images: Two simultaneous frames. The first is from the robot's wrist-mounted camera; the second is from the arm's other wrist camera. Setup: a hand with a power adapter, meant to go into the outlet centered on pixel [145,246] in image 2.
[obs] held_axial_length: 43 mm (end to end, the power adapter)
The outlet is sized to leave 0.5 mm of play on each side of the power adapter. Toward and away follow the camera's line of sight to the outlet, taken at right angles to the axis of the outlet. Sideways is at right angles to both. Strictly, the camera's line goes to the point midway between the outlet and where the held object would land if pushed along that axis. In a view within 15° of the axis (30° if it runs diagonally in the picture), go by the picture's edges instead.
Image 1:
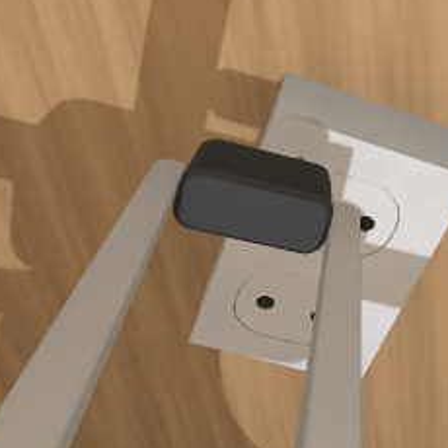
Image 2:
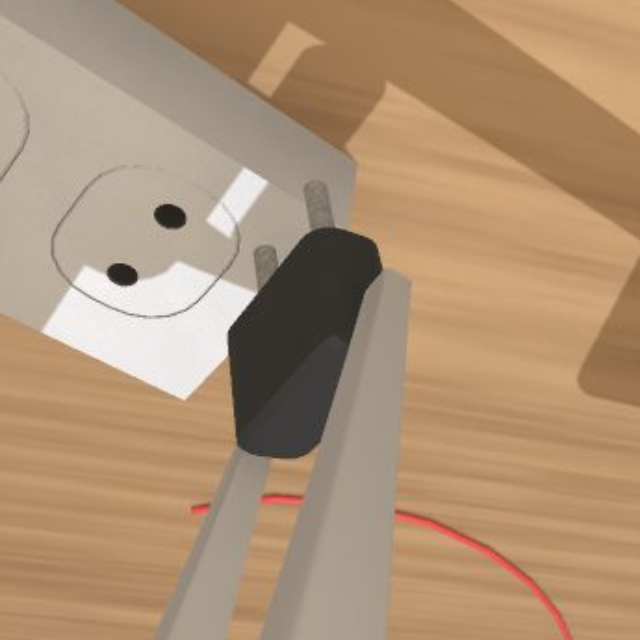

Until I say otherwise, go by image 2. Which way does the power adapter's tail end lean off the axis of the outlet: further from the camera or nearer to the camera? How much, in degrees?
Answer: further, 5°
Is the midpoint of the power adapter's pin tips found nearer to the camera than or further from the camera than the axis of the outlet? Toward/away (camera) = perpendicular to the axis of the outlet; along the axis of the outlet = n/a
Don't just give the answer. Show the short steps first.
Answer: Image 2: leading end at (289, 219), outlet at (145, 246)
Image 1: leading end at (266, 155), outlet at (336, 215)
Let g be the gap along the axis, d the offset away from image 2's camera, and s the offset to the right in image 2
s ≈ 23.5 mm
In image 2 it looks -14.4 mm out along the axis: 0.66 g + 0.75 d - 0.07 s = -14.4
In image 1 it looks -21.3 mm across the axis (right is positive): 1.0 d - 0.02 s = -21.3
Solving: g = 4.3 mm, d = -20.8 mm
Answer: nearer
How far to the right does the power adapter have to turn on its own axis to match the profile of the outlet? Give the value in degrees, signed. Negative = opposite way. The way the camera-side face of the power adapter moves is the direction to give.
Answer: 4
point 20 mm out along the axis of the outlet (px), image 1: (332, 260)
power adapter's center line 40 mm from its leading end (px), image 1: (254, 209)
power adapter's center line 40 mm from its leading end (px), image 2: (317, 390)
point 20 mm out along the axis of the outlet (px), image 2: (116, 313)
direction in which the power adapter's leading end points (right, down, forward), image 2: [-0.29, -0.71, 0.64]
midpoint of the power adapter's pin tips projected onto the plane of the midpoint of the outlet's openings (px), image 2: (292, 206)
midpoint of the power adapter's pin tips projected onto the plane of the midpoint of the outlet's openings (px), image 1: (269, 146)
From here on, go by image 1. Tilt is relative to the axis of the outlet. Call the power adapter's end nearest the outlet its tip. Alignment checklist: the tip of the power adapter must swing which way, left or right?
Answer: right
